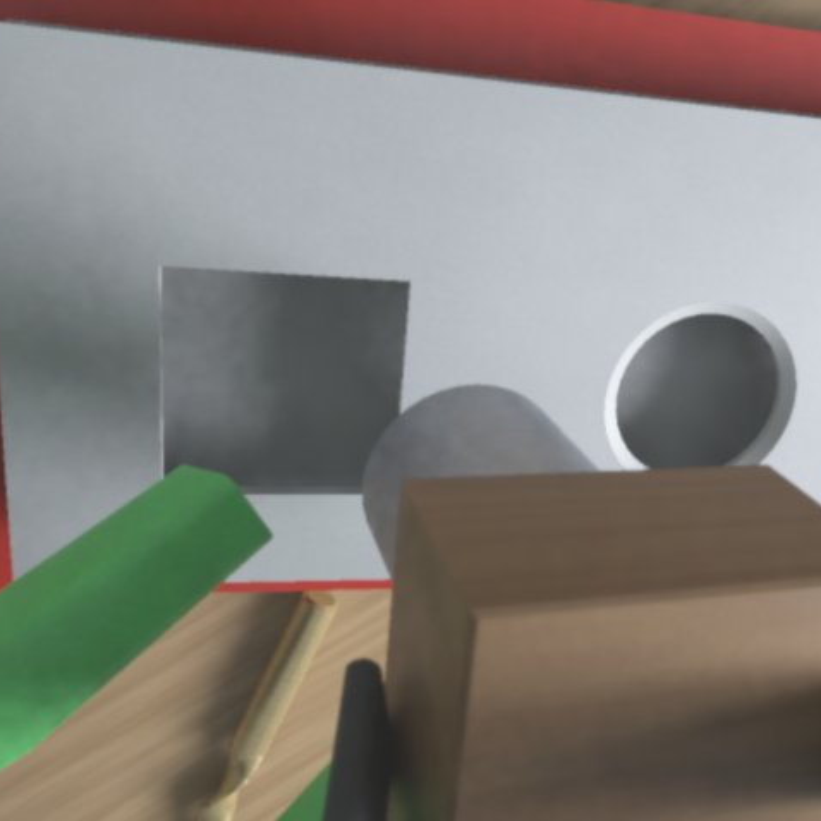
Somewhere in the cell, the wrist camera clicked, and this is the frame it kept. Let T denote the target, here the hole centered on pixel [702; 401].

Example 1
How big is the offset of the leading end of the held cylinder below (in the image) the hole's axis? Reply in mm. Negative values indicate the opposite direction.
0.7
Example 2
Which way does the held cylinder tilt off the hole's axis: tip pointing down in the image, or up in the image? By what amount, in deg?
1° up
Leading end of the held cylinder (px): (466, 483)
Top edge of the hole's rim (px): (708, 315)
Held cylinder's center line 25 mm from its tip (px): (535, 587)
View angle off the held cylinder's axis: 31°
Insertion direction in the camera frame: [-0.24, -0.36, 0.90]
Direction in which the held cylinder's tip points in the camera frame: [-0.34, -0.37, 0.87]
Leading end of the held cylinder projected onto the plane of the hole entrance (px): (444, 429)
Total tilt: 6°
